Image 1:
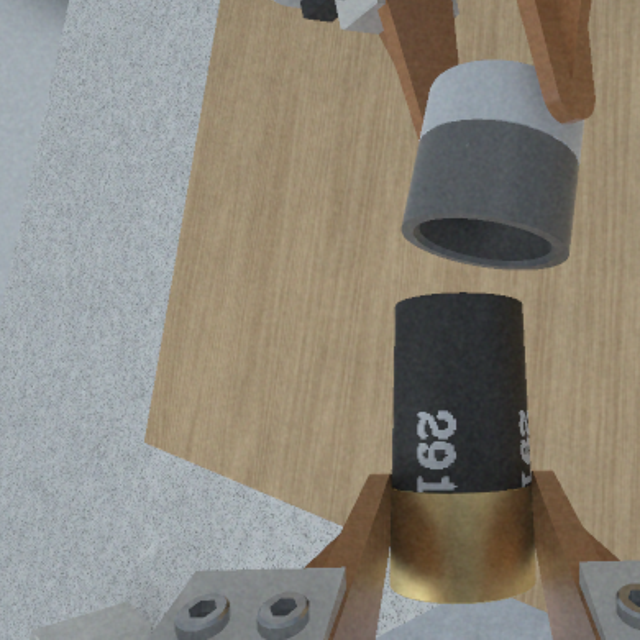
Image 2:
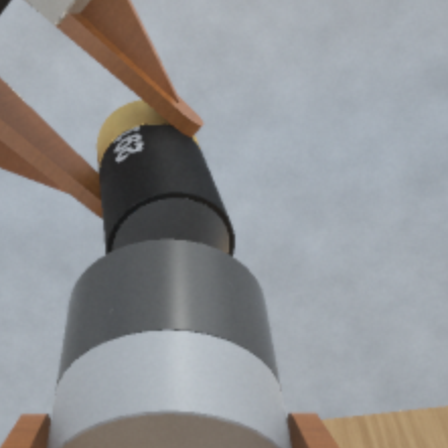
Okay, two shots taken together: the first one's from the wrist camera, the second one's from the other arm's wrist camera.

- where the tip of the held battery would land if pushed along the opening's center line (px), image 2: [172, 301]
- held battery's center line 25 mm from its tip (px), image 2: [156, 189]
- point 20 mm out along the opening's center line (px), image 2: [166, 242]
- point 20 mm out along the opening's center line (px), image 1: [469, 337]
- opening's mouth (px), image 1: [484, 245]
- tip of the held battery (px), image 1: [458, 305]

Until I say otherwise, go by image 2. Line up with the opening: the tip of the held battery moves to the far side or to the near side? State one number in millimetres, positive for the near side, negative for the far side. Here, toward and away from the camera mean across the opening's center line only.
-3.3

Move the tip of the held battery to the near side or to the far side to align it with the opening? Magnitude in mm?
3.3 mm to the far side
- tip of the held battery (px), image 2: [171, 249]
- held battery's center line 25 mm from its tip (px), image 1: [460, 433]

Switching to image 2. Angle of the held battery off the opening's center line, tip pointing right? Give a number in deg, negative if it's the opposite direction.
7

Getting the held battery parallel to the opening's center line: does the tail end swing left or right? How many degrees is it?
7° right
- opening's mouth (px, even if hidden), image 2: [167, 314]

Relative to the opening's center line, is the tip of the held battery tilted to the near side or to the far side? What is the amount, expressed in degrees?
8° to the near side

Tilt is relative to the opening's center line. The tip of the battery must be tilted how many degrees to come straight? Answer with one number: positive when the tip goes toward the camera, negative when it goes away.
-8°
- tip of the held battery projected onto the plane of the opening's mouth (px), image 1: [469, 240]
